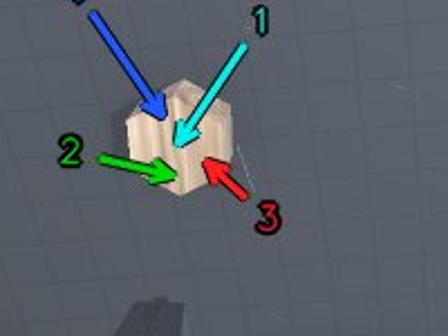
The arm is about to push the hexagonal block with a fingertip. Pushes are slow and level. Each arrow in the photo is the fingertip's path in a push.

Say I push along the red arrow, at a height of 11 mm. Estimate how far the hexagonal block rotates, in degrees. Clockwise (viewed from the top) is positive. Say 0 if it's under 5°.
0
